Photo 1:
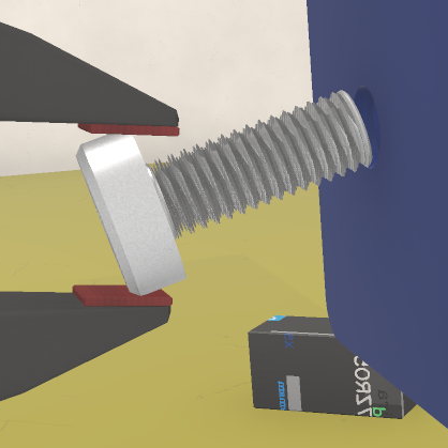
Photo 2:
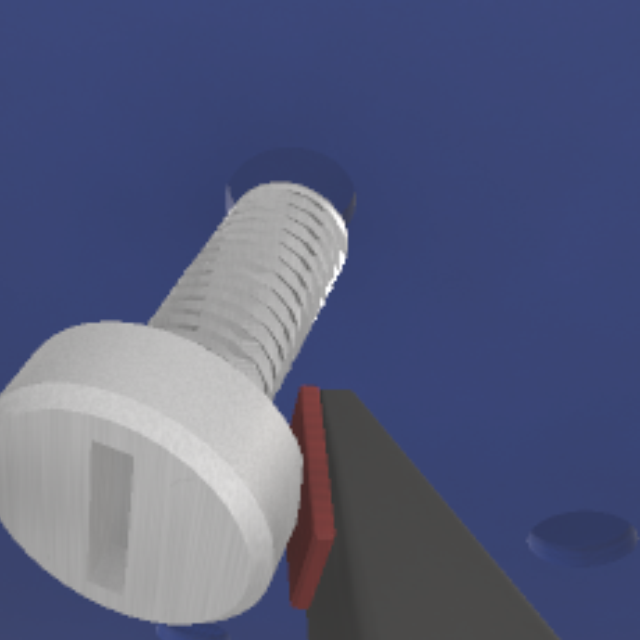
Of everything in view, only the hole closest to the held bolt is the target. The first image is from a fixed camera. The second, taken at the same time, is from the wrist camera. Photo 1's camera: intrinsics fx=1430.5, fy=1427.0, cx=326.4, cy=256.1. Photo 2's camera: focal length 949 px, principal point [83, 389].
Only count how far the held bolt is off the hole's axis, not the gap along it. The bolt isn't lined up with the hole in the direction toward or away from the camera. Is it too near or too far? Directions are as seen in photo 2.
Too far
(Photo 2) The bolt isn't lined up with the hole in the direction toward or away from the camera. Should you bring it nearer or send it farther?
Nearer
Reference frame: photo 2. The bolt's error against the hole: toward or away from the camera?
Away
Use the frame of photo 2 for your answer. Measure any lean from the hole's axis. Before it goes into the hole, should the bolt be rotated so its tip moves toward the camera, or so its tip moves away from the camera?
It should be rotated so its tip moves toward the camera.
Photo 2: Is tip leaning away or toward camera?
away
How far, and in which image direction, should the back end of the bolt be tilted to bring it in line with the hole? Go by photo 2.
15.0° to the right
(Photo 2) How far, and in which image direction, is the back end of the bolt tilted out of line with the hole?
15.0° to the left
